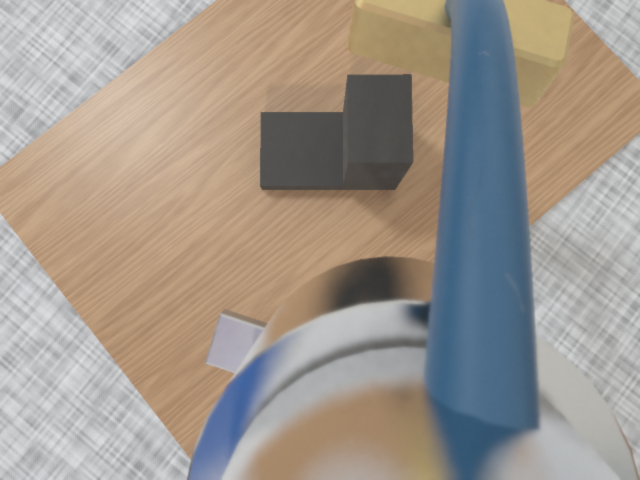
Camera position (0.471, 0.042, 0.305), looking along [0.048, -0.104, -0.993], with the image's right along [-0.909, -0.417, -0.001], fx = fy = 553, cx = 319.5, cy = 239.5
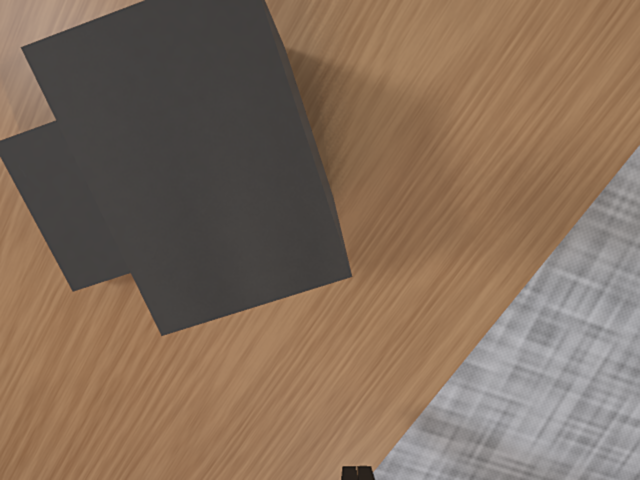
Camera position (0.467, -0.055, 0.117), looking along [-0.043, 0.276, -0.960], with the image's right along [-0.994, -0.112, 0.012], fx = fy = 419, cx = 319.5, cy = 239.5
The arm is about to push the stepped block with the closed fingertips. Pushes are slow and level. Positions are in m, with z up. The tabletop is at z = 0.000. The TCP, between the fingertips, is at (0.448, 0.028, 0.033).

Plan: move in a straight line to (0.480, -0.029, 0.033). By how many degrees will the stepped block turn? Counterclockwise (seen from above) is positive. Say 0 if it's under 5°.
0
